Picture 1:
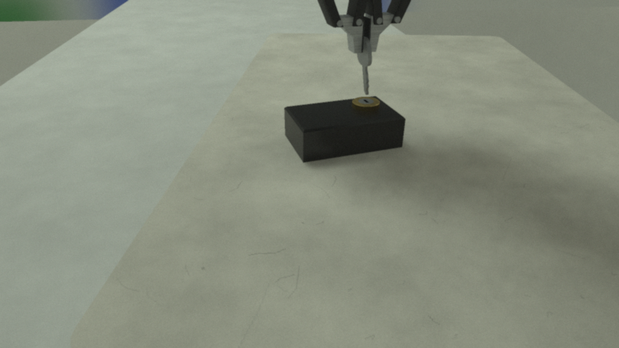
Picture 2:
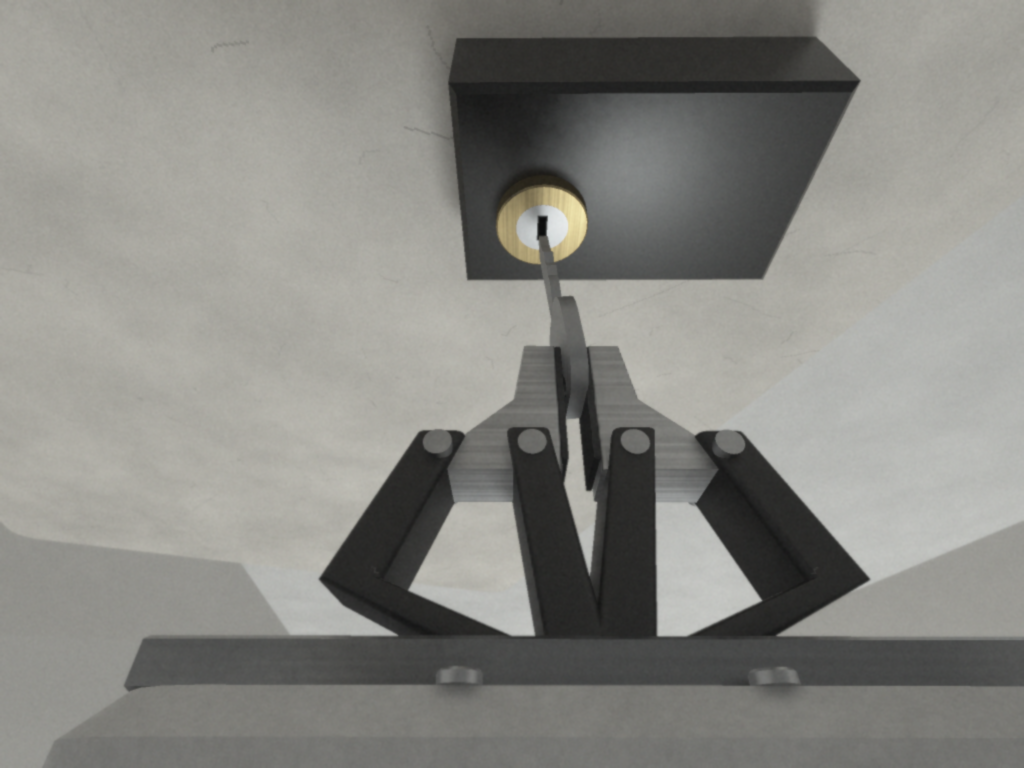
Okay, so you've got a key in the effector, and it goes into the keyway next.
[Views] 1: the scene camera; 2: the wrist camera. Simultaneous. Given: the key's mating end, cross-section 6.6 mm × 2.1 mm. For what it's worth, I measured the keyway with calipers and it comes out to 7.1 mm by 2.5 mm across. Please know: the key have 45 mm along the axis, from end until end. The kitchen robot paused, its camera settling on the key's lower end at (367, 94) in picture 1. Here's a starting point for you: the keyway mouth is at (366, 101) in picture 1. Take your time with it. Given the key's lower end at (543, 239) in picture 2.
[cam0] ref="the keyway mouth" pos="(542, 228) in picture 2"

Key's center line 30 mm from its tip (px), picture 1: (364, 57)
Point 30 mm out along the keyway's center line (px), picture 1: (368, 64)
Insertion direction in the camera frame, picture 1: [0.00, 0.86, 0.50]
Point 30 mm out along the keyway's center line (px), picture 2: (547, 314)
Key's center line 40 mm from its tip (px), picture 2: (571, 381)
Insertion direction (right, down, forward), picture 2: [0.00, -0.79, 0.62]
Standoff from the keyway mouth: 6.1 mm
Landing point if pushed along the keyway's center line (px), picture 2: (542, 224)
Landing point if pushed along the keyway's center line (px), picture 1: (366, 101)
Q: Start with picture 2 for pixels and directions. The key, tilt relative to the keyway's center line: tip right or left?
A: Left
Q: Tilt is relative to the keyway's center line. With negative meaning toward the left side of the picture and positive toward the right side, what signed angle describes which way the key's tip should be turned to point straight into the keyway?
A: +5°
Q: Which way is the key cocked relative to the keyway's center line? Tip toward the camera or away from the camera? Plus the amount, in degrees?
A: Toward, 6 deg
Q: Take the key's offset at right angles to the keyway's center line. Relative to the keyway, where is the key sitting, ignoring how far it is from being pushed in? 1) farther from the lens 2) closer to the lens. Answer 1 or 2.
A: 2
